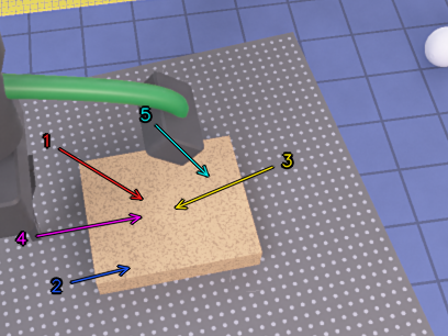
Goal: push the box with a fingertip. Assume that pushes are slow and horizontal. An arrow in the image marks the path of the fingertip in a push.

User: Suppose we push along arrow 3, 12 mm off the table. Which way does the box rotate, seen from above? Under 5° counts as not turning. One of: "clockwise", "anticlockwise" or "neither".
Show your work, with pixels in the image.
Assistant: The push goes from [272, 167] to [176, 207].
In the image, it goes mostly left.
The center of mass is at [167, 212].
The push's line passes through the center of mass.
Pushing left, through the center of mass, slides it with almost no turn.
Answer: neither
